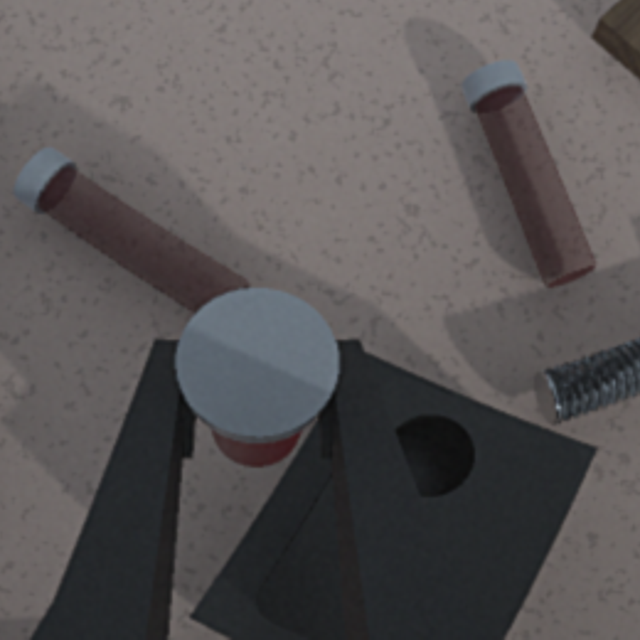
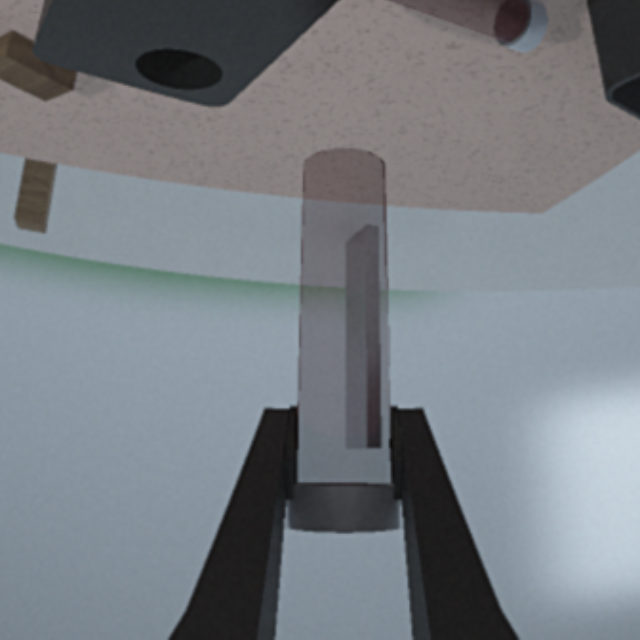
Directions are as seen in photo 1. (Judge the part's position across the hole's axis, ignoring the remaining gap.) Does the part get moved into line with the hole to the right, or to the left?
right
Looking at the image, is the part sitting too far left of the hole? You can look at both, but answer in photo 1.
Yes
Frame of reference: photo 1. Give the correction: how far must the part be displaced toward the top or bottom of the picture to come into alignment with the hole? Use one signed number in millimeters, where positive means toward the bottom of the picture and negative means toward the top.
+6.0 mm
